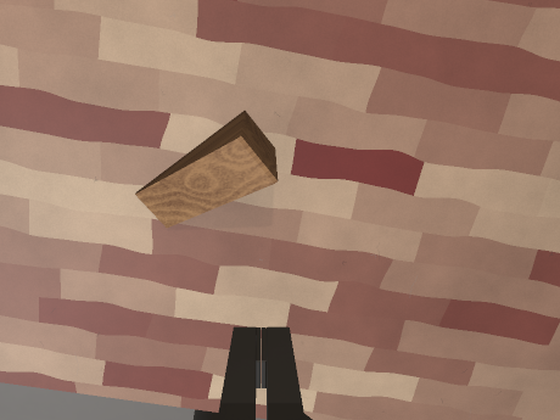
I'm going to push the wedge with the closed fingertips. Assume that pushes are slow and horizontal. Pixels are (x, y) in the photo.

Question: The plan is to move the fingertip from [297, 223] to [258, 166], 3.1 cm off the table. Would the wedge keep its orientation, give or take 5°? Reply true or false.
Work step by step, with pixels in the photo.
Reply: In the photo, it goes mostly up.
The center of mass is at [217, 169]. Projected to the push's height, it's at [214, 181].
The push's line passes right of the center of mass.
Pushing up, right of the center of mass, turns it counterclockwise.
Answer: false
